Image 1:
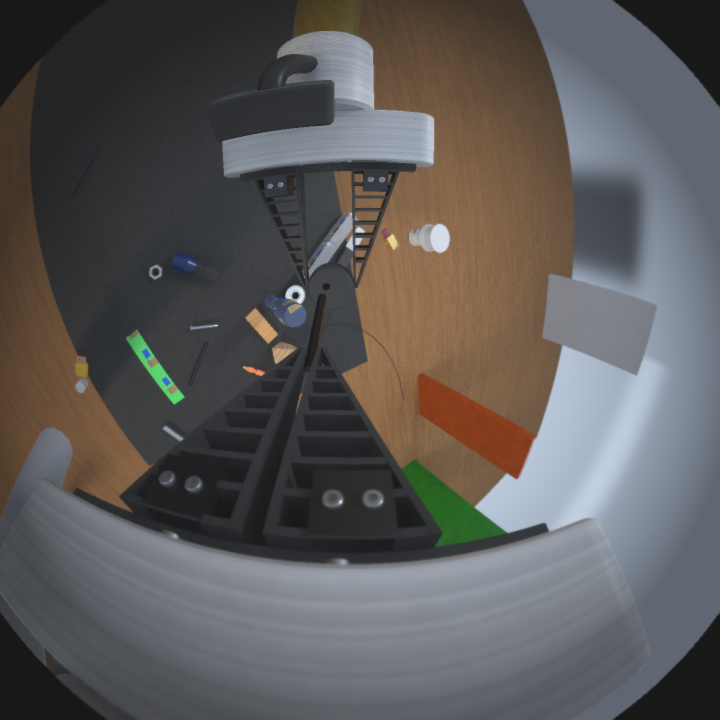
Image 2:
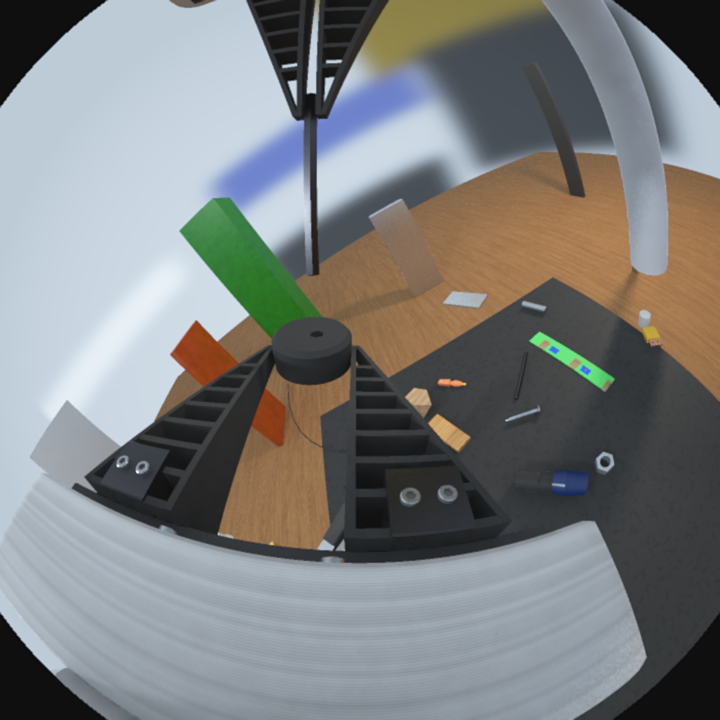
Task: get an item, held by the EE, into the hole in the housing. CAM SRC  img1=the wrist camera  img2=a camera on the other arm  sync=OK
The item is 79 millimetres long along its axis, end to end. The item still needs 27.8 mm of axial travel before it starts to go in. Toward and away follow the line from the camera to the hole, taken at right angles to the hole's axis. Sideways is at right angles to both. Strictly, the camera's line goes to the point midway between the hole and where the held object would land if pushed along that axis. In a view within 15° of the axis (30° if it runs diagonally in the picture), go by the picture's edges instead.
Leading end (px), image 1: [322, 296]
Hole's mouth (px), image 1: [326, 286]
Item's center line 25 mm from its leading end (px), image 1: [319, 313]
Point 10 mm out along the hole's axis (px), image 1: [324, 290]
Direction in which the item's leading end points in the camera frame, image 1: [-0.04, -0.61, 0.79]
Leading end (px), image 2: [313, 274]
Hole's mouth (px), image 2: [316, 334]
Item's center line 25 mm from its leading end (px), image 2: [311, 214]
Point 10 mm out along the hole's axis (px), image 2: [315, 314]
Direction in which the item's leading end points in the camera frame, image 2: [0.00, 0.90, 0.45]
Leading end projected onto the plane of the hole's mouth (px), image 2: [316, 334]
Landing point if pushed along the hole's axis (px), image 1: [326, 286]
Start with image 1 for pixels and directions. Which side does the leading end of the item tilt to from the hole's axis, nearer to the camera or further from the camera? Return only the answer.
Nearer
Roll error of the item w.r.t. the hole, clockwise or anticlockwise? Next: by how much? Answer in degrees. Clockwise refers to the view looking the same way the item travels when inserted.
5.7° anticlockwise
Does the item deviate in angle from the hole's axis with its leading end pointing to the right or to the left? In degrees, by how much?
4.5° left
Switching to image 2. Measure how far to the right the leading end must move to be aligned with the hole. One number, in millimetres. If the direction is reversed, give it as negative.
0.1
